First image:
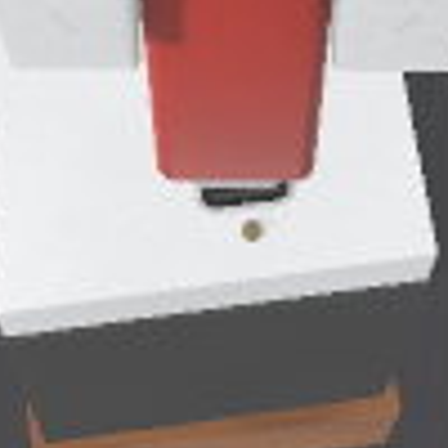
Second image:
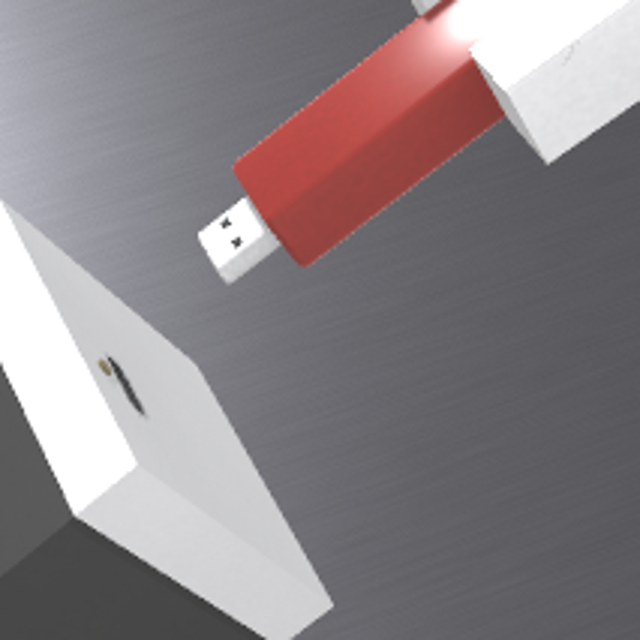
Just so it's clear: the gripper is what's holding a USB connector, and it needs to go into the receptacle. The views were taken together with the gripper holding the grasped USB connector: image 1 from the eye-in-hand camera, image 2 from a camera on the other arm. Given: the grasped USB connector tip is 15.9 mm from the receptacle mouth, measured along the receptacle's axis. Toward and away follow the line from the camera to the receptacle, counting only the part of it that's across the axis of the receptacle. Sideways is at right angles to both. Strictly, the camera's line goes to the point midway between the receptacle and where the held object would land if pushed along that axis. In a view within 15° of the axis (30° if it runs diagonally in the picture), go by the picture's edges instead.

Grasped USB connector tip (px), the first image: [235, 175]
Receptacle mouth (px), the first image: [245, 190]
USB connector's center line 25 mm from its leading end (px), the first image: [236, 37]
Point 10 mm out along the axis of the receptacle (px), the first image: [247, 152]
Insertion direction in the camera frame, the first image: [-0.01, 0.33, 0.95]
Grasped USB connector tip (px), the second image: [212, 260]
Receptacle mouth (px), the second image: [126, 386]
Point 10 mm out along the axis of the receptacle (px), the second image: [197, 327]
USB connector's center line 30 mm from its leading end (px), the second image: [450, 75]
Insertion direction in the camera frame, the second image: [-0.77, 0.58, 0.26]
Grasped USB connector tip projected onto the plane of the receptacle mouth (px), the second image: [97, 356]
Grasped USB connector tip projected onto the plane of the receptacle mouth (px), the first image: [233, 234]
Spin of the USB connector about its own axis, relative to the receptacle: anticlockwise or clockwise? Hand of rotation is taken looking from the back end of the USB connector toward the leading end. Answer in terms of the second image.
Clockwise
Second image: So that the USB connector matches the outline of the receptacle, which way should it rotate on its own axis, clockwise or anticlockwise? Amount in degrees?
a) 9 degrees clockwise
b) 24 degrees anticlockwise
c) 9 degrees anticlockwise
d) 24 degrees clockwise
c
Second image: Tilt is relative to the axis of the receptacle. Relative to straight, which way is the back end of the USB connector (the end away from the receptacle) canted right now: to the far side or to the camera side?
Far side
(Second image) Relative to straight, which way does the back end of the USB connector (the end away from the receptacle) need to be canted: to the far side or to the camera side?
Camera side
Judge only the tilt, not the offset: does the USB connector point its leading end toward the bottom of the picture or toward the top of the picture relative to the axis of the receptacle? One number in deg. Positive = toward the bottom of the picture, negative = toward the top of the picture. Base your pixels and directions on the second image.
-2
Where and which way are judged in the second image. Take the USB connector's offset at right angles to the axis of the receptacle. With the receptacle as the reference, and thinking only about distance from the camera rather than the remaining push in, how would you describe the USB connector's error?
Closer to the camera than the target
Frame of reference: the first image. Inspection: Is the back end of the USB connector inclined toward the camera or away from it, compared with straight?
The back end is inclined 3° away from the camera.
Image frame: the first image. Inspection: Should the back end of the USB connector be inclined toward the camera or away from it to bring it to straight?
The back end should be inclined 3° toward the camera.
